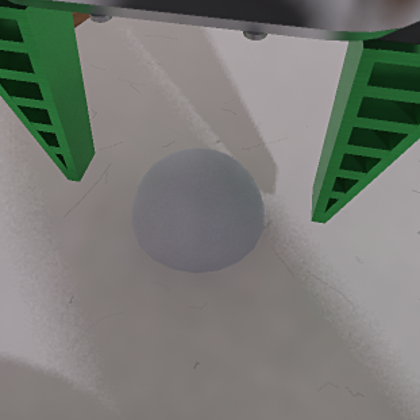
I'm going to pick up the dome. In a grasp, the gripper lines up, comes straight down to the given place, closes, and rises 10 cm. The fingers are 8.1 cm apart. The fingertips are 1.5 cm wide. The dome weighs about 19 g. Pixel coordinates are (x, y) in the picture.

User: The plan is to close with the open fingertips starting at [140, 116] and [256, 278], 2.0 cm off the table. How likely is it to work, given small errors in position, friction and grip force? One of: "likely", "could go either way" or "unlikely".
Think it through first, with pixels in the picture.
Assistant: Way in: clear.
The fingers overlap it by 0.5 cm from their tips.
They meet a corner or a slope.
That's too steep for friction to hold.
Answer: unlikely
